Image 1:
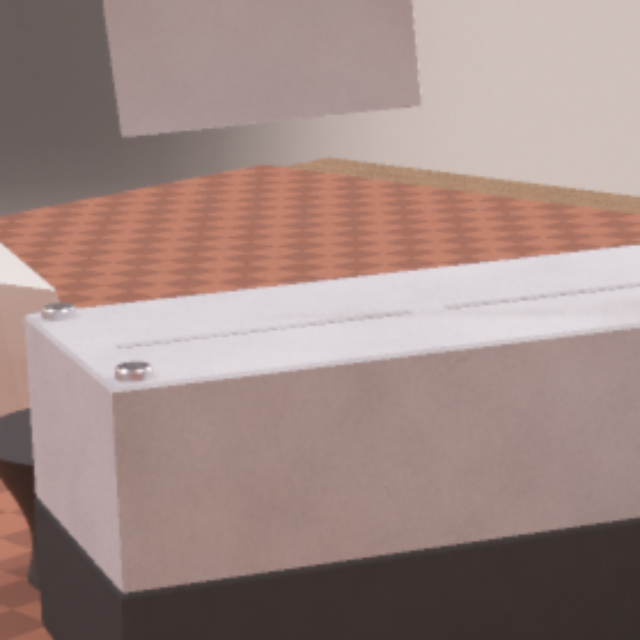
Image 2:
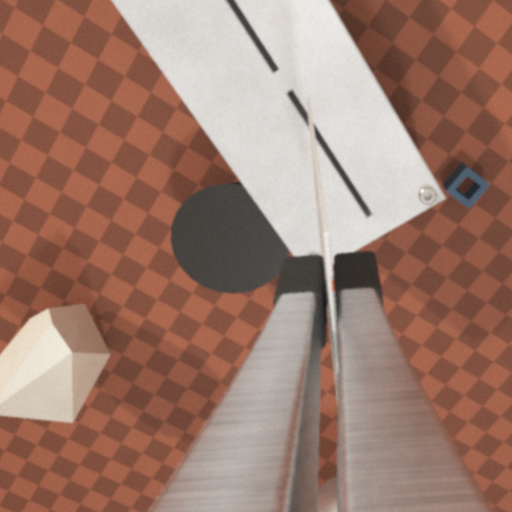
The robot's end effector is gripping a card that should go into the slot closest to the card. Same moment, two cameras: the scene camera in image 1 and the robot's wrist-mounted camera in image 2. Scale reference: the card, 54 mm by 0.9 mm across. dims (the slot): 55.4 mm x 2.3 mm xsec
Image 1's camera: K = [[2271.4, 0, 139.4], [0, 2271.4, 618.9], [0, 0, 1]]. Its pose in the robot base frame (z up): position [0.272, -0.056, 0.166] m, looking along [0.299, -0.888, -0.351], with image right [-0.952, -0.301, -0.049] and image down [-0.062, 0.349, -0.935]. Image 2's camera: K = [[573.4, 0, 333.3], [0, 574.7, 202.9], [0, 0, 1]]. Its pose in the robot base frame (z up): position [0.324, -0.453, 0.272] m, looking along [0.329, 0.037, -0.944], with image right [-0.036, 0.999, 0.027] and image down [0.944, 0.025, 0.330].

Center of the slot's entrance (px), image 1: (265, 328)
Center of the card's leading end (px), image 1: (269, 121)
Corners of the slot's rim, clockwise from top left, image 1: (117, 344), (403, 310), (408, 313), (121, 347)
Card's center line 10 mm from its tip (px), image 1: (263, 64)
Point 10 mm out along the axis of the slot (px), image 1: (263, 274)
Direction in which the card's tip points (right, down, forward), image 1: [0.14, 0.92, 0.37]
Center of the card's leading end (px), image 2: (316, 185)
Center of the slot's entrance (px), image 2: (331, 156)
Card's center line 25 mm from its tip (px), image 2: (320, 220)
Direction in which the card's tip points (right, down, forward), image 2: [-0.07, -0.40, 0.91]
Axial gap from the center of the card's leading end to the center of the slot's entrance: 36 mm
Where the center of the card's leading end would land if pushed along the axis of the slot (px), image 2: (316, 155)
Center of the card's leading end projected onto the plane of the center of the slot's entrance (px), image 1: (275, 321)

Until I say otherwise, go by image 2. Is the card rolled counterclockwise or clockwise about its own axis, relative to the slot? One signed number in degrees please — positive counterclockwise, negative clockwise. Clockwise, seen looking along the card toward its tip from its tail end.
-27.6

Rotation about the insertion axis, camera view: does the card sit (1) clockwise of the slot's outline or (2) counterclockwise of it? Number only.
1

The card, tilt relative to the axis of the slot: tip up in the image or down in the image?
Up

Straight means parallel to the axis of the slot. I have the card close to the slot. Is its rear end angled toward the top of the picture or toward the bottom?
Bottom

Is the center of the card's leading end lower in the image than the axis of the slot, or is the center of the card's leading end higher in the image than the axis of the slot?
Higher

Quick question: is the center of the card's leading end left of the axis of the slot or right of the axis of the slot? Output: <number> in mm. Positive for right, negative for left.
-6

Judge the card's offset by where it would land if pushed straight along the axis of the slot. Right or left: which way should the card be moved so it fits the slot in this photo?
right
